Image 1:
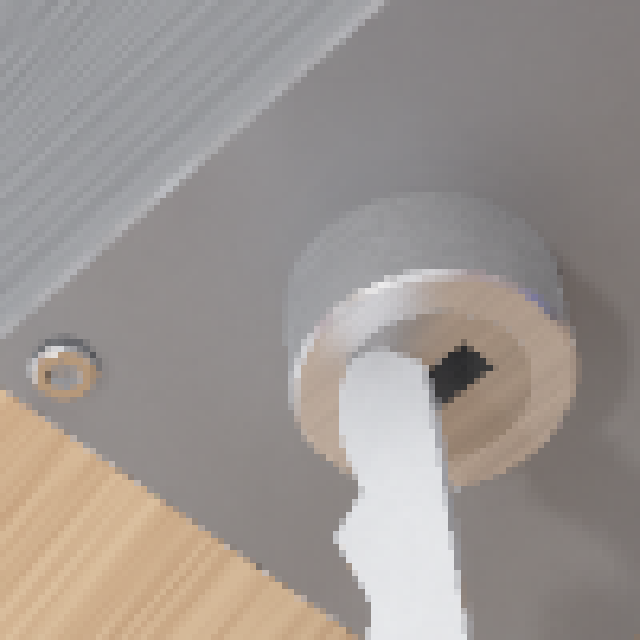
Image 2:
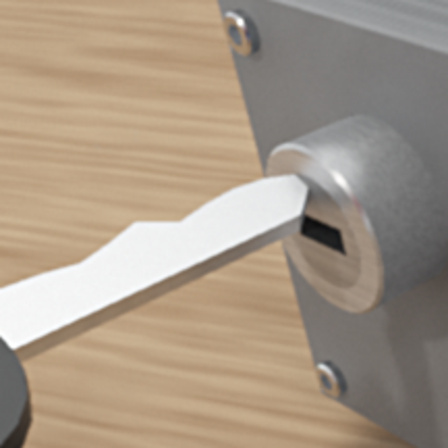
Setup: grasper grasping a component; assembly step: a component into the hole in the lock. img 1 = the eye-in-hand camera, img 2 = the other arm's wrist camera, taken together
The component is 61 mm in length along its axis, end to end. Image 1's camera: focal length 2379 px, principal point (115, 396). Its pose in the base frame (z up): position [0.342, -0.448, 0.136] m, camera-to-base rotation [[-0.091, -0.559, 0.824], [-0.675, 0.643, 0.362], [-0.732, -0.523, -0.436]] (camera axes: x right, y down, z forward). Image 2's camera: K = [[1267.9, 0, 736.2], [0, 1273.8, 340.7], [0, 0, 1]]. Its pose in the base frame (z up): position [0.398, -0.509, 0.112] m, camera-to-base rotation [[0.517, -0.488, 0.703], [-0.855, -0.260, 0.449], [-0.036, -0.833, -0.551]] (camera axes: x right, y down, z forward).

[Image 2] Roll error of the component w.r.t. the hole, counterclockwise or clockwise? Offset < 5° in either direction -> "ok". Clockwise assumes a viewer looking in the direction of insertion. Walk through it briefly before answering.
Across its tip, its midline runs from (294, 183) to (307, 196)
Matched to the hole, that would run from (294, 186) to (307, 192)
So it's rolled about 24° clockwise
Answer: clockwise
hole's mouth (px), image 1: (435, 388)
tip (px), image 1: (372, 365)
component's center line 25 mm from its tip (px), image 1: (406, 625)
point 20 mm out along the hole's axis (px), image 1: (468, 585)
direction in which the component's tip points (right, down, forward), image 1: [0.00, -0.65, 0.76]
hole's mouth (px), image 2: (320, 232)
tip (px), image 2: (301, 189)
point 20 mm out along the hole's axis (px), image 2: (154, 311)
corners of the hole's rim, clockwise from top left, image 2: (294, 208), (340, 229), (347, 256), (301, 234)
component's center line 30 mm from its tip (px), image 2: (31, 312)
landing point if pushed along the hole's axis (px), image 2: (302, 189)
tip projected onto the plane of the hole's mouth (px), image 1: (372, 364)
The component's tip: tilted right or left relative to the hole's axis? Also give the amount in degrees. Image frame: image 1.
0°
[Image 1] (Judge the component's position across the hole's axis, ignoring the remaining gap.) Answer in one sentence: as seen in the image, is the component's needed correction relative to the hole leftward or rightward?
Its needed correction is rightward.
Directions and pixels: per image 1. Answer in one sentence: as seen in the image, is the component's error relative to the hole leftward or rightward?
Its error is leftward.
